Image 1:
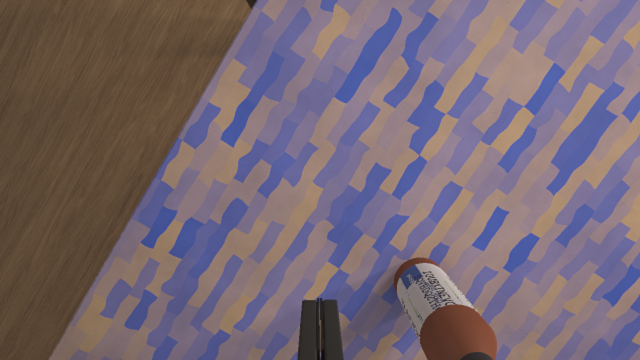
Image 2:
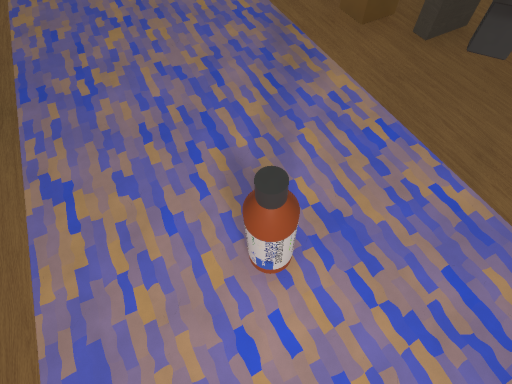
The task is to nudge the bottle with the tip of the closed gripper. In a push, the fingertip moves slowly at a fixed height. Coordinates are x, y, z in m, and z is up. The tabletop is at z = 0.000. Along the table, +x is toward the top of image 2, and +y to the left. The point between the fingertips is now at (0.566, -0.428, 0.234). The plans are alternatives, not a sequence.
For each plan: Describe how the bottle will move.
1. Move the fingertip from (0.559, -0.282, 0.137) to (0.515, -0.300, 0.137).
It starts to tip over.
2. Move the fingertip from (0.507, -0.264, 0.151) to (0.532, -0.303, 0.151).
It starts to tip over.
